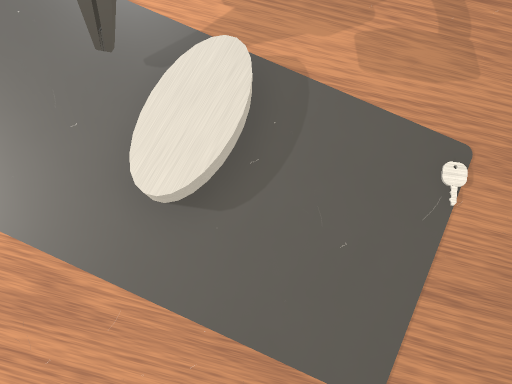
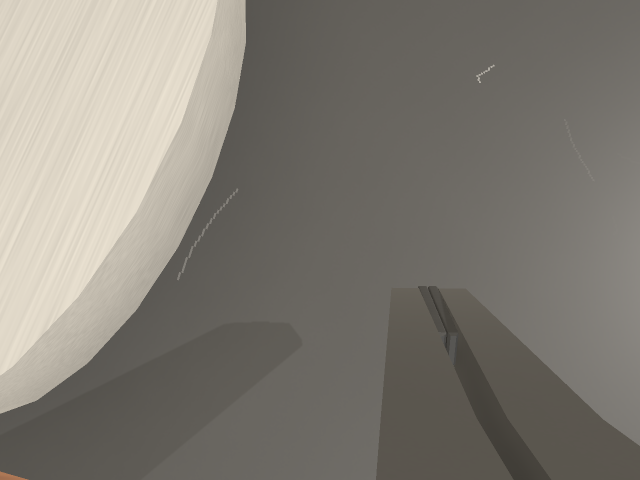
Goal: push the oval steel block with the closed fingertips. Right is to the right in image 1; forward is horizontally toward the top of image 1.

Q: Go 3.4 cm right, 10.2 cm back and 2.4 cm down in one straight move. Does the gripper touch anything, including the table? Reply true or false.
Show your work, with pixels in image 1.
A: Path of the gripper's tip: [105, 49] to [141, 157]
Height above the table: 3.1 cm to 0.8 cm
After 8.2 cm, a finger hits the oval steel block at [140, 113].
Answer: true
